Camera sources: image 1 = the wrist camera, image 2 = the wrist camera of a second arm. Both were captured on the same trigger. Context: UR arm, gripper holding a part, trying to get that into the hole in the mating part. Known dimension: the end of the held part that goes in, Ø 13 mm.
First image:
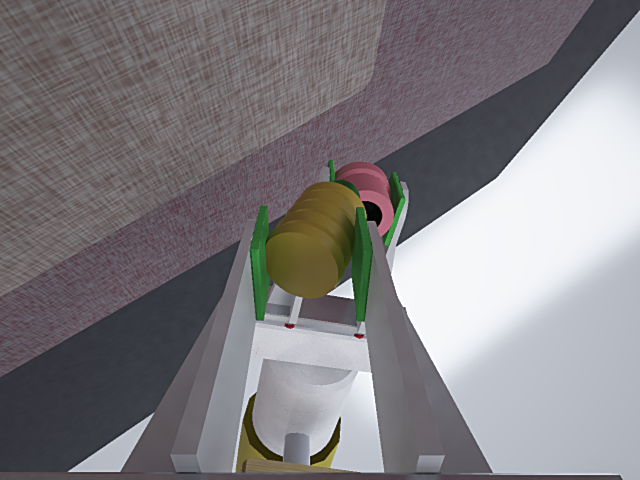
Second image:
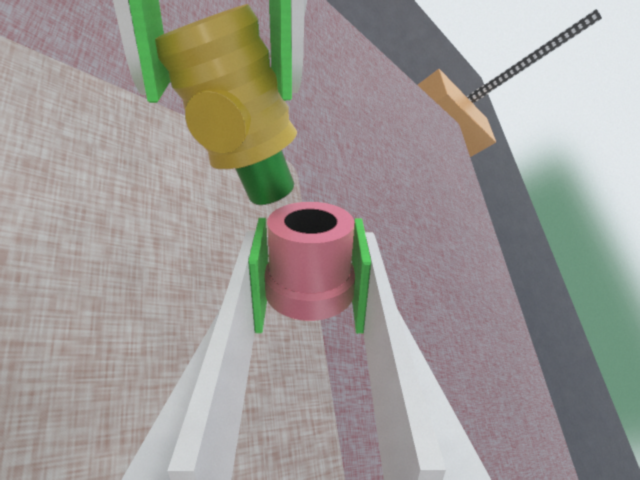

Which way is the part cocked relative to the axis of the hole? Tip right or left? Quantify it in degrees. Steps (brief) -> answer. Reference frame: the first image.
Tip at (342, 196)
30 mm back along its center line: (315, 241)
If it were straight, that would be at (348, 244)
The difference has a component of 32.4 px left
At about 3.43 px/mm, that's 32.4 / 3.43 = 9.4 mm
Its back end leans asin(9.4 / 30) = 18° that way, so its tip points right
Final answer: right, 18°

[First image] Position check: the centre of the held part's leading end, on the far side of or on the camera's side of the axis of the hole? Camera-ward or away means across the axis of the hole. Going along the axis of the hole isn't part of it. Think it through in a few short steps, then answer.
The first image: tip at (342, 196), hole at (363, 217)
The second image: tip at (272, 192), hole at (310, 220)
Let g be the gap along the axis, d the offset away from the first image's camera, and s the offset to the right in the first image
s ≈ -6.3 mm
In the first image it looks -8.8 mm out along the axis: 0.52 g + 0.86 d + 0.03 s = -8.8
In the second image it looks 7.4 mm out along the axis: 0.88 g - 0.44 d + 0.18 s = 7.4
Solving: g = 3.6 mm, d = -12.2 mm
Final answer: camera's side

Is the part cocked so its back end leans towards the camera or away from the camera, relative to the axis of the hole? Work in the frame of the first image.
towards

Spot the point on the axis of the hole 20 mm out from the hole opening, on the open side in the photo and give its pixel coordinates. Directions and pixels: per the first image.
(369, 247)

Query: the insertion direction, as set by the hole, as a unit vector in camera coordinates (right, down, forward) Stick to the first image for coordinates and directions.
[-0.01, -0.55, 0.83]

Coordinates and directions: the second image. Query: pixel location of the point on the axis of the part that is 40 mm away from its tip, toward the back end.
(207, 36)

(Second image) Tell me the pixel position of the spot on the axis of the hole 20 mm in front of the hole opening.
(312, 144)

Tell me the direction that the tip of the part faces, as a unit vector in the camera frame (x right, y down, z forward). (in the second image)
[0.29, 0.78, 0.55]

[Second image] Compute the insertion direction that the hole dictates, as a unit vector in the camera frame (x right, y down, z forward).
[-0.03, 0.86, 0.51]

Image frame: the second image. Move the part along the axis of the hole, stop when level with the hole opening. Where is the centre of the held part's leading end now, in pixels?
(272, 204)

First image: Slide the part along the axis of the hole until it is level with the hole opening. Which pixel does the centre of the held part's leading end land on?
(342, 191)
